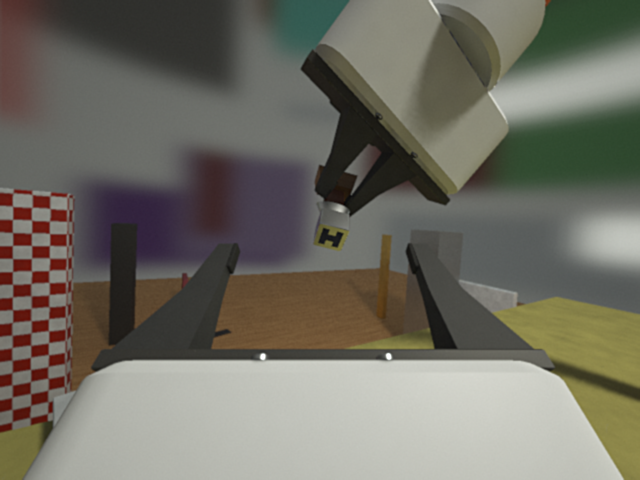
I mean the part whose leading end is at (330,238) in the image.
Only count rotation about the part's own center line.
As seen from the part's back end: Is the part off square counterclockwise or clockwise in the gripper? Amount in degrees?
Clockwise, 26.8°

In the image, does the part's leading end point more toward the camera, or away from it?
Toward
